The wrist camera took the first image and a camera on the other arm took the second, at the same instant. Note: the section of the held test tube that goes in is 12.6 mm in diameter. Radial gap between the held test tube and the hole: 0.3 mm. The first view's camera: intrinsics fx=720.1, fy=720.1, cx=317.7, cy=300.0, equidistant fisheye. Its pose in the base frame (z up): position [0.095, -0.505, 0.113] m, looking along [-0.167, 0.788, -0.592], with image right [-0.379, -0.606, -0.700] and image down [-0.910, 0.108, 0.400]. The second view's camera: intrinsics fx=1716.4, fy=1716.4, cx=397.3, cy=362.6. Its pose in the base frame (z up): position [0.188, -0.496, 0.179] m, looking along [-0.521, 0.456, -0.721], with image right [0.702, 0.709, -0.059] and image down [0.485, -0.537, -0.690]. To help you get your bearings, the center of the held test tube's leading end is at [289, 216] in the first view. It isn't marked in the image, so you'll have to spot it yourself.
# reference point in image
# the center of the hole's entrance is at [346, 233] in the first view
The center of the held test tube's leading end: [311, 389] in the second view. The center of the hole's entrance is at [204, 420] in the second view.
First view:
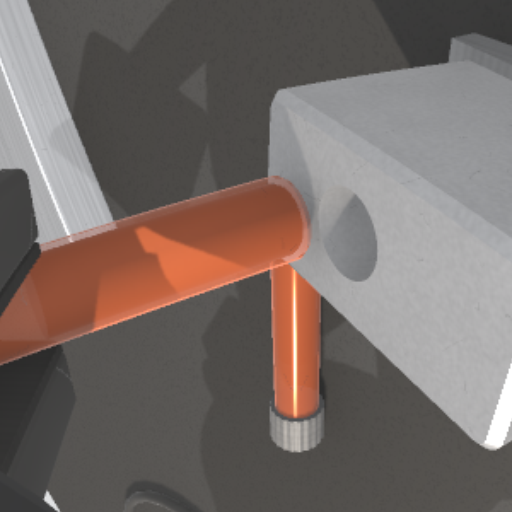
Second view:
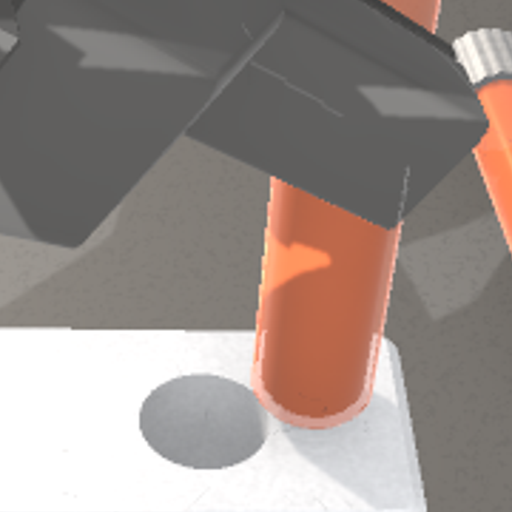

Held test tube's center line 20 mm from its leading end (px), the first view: [161, 256]
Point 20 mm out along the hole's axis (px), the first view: [211, 276]
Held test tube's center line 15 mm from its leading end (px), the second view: [326, 281]
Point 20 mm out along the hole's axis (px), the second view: [218, 275]
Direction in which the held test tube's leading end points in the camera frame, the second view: [-0.13, 0.71, 0.69]
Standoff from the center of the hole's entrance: 2 mm
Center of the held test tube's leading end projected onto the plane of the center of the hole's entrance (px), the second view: [309, 402]
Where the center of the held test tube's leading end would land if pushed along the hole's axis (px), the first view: [300, 213]

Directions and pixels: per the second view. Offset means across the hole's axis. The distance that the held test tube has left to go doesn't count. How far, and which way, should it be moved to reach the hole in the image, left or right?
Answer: 10 mm left

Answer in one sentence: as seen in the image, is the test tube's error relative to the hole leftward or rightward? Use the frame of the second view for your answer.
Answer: Its error is rightward.

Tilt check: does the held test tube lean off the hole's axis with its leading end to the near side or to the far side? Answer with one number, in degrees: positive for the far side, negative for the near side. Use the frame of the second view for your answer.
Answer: -1

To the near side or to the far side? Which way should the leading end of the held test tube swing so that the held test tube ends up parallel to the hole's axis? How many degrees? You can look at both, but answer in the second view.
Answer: 1 degree to the far side

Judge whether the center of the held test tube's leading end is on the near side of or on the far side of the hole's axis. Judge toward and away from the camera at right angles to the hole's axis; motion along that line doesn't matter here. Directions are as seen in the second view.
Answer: Far side

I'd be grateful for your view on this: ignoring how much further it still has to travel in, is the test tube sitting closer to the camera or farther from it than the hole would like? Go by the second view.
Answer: farther

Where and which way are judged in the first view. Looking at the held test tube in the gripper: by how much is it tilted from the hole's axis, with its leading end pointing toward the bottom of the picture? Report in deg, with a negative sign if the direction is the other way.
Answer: -1

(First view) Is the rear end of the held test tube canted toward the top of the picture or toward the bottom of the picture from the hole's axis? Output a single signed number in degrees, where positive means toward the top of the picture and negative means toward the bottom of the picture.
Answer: -1
